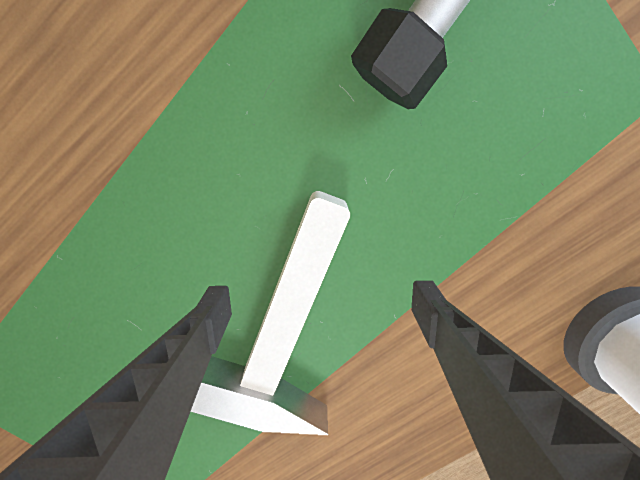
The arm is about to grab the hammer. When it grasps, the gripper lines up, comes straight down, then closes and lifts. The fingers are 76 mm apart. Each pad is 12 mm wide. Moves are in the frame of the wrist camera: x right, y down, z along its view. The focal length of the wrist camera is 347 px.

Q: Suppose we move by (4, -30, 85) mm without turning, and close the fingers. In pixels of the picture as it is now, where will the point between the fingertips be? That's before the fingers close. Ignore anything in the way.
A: (326, 232)

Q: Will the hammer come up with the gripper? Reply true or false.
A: false
